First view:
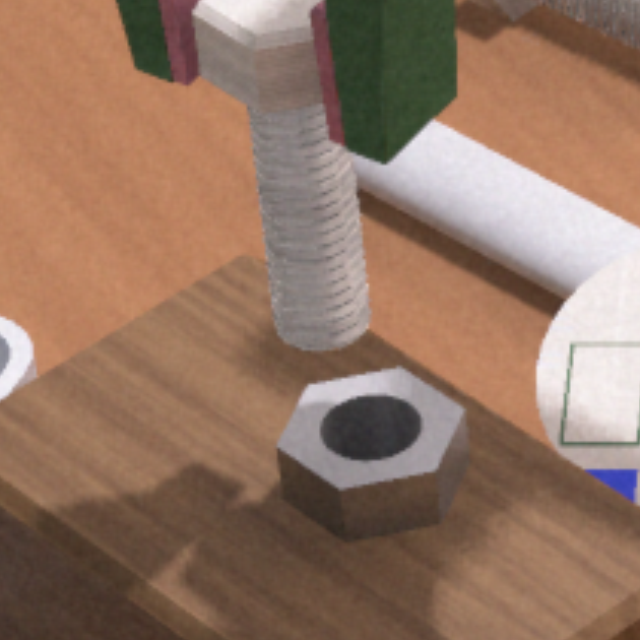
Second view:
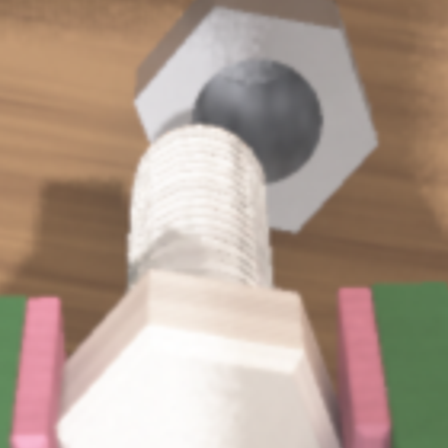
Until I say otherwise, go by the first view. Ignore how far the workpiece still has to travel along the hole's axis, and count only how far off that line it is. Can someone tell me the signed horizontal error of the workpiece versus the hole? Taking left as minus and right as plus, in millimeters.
-3.7 mm

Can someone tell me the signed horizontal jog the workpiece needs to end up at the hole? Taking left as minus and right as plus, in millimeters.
+3.7 mm

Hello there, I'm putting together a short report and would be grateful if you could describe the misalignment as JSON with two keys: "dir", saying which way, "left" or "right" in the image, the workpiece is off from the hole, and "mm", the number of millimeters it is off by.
{"dir": "left", "mm": 3.7}

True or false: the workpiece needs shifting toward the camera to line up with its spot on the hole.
True

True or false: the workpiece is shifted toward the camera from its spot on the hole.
False

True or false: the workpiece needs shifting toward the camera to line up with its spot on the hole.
True
